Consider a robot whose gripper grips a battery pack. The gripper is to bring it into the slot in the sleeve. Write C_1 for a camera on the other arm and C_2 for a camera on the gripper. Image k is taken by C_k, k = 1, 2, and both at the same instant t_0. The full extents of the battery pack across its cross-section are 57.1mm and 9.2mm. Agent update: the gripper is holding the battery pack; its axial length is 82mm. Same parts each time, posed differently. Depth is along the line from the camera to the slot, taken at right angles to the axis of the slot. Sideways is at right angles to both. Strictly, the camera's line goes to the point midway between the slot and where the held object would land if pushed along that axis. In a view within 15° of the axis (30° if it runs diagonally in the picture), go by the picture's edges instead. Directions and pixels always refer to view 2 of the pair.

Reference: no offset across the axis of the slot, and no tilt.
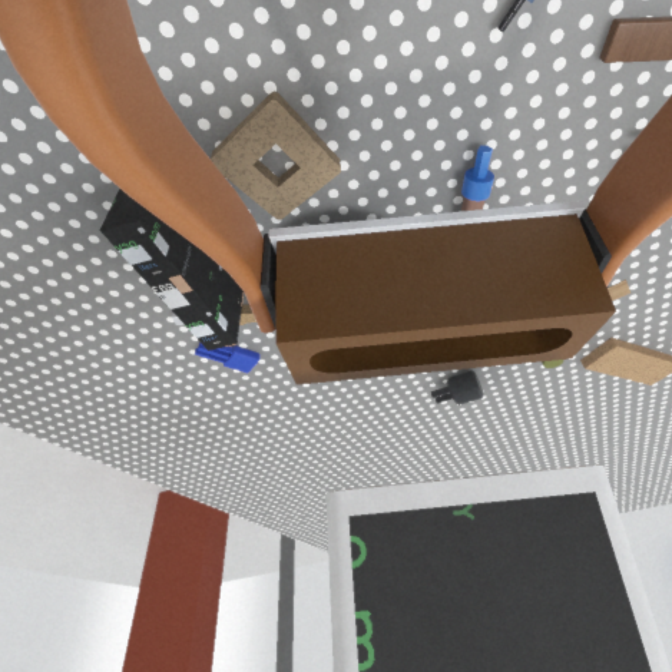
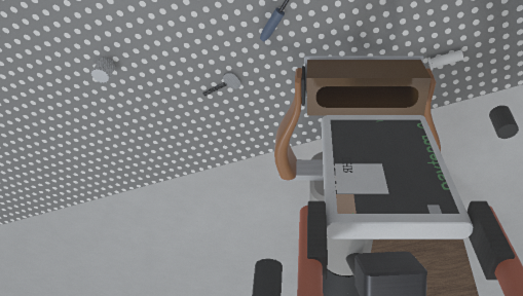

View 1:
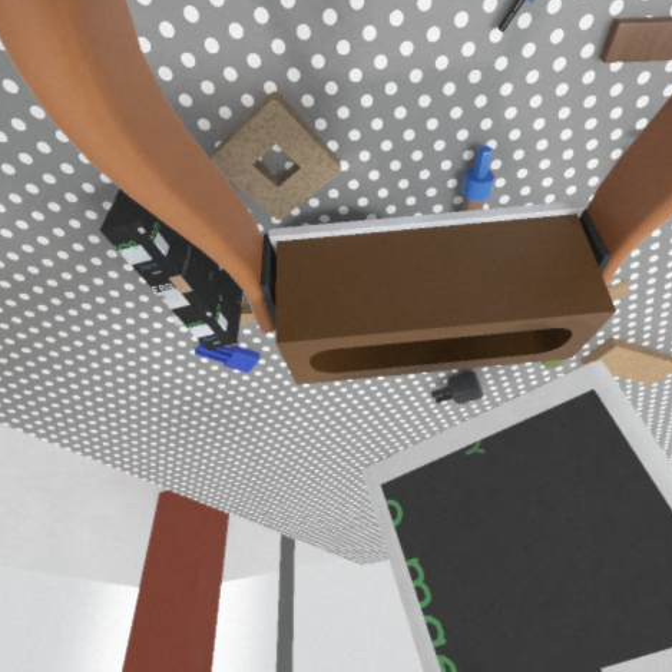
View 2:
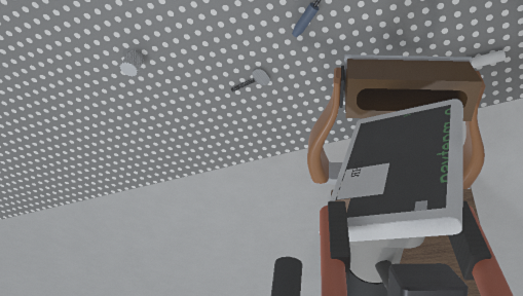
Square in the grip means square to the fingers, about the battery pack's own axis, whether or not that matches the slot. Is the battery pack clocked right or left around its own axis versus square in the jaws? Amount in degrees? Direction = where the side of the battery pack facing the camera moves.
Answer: left, 25°
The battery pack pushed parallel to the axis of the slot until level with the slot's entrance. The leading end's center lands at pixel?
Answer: (402, 100)
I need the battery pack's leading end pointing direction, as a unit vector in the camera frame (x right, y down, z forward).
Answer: [0.27, -0.63, 0.73]
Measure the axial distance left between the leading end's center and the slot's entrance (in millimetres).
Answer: 17 mm

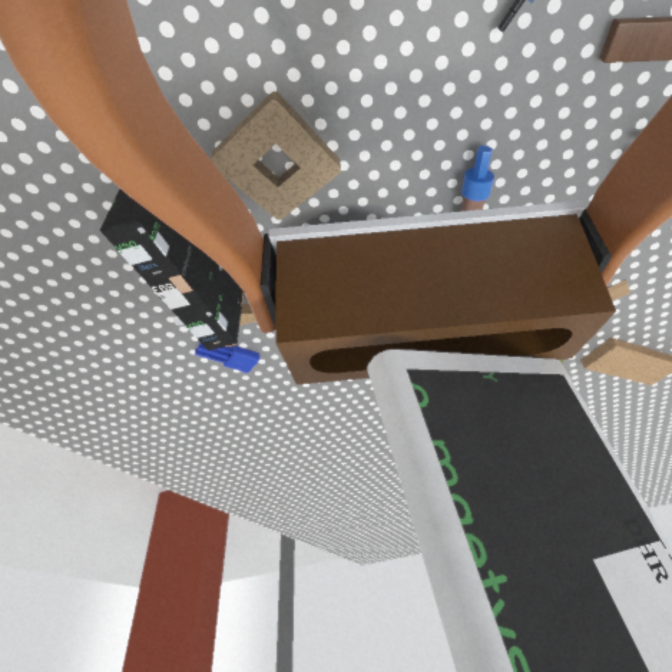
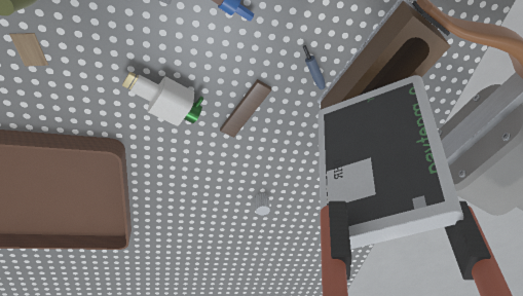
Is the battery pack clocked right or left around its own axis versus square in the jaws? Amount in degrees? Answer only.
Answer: left, 26°
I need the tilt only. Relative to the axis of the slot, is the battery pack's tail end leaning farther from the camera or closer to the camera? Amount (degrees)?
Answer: farther, 12°
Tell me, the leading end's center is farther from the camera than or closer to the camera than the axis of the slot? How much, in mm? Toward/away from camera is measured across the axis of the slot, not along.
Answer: farther, 2 mm
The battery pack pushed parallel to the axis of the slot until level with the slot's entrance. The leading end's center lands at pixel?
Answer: (368, 96)
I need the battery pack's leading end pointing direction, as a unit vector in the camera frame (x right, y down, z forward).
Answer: [0.00, -0.75, 0.66]
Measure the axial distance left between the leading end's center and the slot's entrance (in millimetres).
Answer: 3 mm
